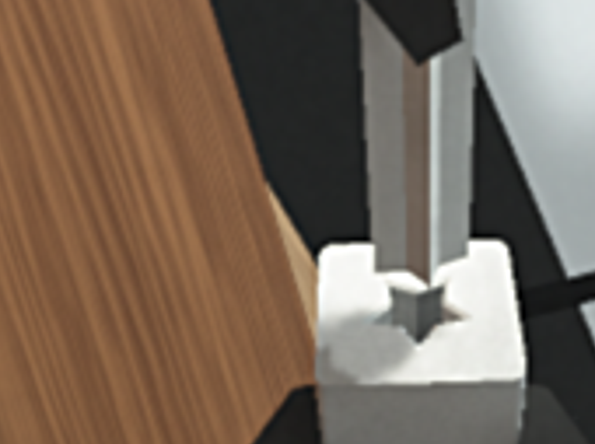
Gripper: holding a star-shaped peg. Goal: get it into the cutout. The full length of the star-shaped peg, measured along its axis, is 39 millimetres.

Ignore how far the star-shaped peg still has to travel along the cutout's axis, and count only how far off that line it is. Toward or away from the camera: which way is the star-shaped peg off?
Toward the camera
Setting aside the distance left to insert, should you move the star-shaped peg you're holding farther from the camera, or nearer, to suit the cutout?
Farther
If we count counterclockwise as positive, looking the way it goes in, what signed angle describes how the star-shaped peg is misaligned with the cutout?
13°
